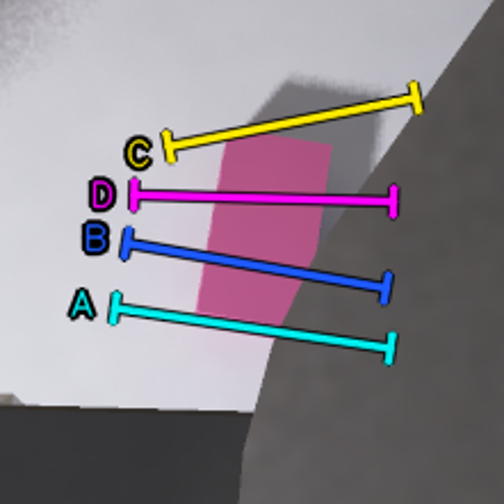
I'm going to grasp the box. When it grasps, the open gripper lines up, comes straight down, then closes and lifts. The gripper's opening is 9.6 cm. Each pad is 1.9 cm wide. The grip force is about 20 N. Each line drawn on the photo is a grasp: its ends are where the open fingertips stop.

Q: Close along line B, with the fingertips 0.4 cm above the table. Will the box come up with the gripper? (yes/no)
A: yes
